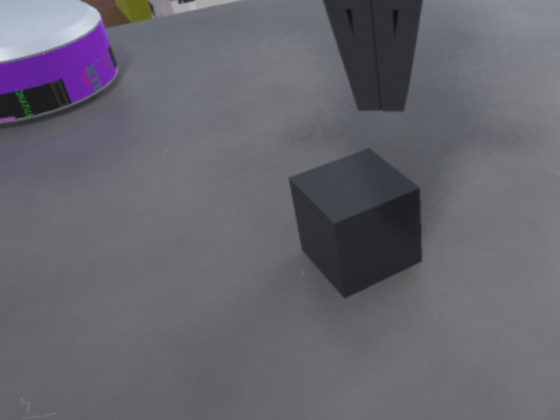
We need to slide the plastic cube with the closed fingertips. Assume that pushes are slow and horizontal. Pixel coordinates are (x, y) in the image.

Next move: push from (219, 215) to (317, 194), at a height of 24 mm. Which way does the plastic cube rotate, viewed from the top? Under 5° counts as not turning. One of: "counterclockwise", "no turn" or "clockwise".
clockwise
